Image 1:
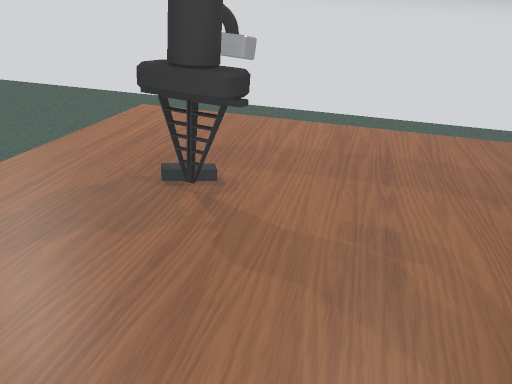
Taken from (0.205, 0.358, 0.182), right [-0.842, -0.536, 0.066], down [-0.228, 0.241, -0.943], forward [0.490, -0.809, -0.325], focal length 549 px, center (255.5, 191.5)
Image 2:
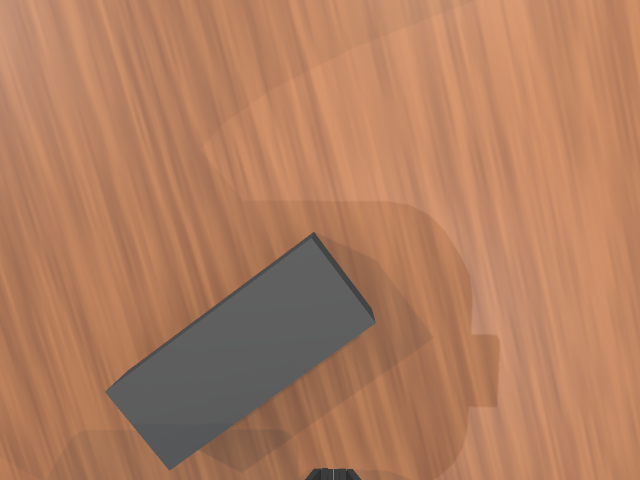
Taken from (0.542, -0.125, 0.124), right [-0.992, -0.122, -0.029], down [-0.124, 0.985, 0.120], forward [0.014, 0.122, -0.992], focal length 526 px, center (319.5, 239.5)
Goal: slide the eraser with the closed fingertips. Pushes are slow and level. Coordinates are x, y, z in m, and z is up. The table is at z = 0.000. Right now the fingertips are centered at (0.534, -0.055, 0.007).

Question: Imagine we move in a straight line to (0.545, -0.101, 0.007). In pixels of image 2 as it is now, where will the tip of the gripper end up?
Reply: (307, 283)

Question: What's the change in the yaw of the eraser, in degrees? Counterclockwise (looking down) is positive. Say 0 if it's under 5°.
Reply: 33
